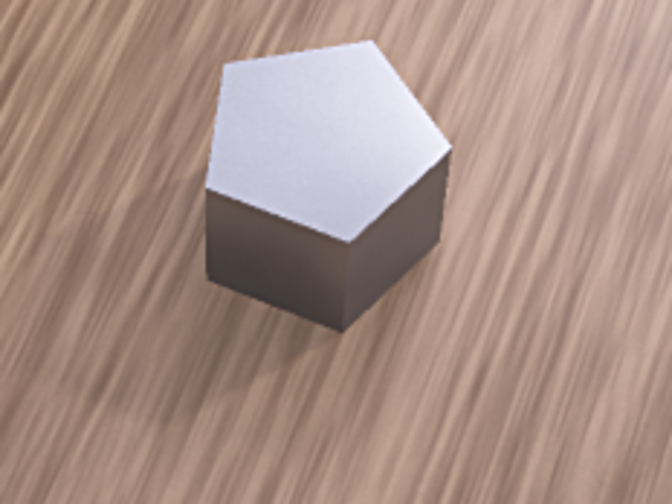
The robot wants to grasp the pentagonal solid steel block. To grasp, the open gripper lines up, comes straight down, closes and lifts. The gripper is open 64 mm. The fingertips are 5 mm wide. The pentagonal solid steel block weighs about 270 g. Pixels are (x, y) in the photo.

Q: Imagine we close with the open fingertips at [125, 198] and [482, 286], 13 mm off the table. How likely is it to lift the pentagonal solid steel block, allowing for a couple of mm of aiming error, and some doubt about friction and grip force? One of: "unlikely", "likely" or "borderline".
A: likely
